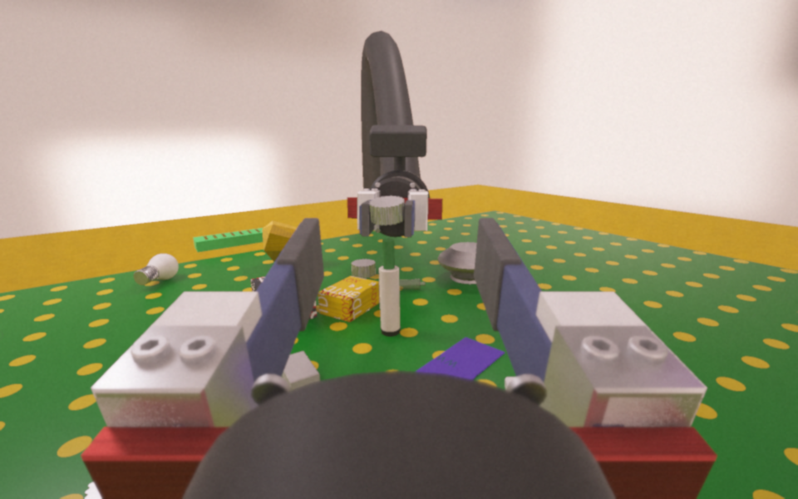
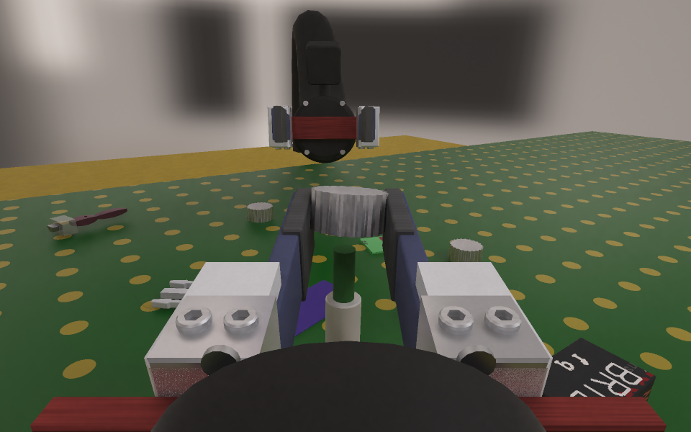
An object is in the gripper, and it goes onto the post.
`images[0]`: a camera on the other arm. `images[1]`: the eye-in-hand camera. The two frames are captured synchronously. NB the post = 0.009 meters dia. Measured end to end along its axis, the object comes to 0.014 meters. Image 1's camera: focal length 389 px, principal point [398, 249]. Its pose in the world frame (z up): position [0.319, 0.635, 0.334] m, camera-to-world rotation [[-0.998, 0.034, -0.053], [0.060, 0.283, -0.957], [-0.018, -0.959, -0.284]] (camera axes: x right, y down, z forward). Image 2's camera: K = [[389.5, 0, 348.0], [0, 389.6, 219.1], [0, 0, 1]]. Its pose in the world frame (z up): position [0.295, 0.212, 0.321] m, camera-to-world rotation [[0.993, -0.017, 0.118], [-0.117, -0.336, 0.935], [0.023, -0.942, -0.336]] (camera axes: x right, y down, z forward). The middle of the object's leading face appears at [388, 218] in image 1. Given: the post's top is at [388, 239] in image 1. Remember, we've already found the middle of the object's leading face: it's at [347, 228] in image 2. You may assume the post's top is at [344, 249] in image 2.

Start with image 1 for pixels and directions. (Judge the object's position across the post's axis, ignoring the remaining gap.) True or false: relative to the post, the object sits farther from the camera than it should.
True
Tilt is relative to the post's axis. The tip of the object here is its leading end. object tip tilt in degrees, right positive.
3
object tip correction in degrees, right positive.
-3
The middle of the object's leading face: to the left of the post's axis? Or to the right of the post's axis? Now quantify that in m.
0.000 m
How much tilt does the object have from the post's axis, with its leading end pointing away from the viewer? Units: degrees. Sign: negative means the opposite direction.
9
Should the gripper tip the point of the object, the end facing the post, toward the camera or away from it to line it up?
Toward the camera
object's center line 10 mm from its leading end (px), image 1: [386, 206]
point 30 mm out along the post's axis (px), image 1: [387, 200]
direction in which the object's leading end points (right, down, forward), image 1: [0.07, 0.90, 0.43]
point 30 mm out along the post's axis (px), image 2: [346, 175]
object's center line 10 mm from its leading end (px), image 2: [349, 201]
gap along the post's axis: 0.014 m
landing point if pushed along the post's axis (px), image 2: [346, 262]
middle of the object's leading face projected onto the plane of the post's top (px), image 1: [388, 235]
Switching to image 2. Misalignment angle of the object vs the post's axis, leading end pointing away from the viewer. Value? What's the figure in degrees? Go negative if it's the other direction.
-9
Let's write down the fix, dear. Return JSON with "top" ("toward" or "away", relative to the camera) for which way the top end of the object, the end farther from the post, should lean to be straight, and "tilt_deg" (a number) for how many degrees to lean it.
{"top": "toward", "tilt_deg": 9}
